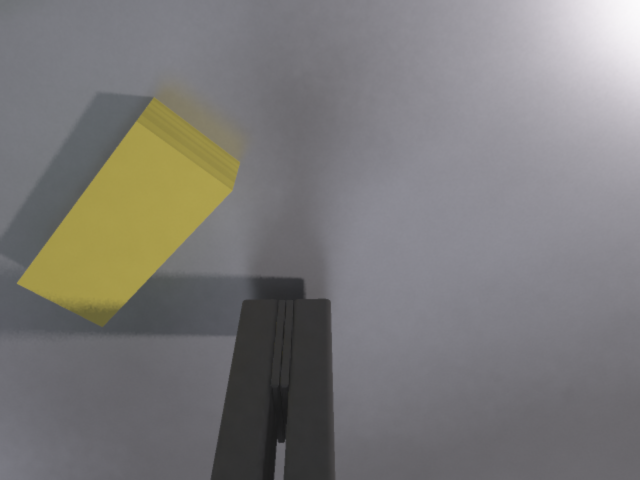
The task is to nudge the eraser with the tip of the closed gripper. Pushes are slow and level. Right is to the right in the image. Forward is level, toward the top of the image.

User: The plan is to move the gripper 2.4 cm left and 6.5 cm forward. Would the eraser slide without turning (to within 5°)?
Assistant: No
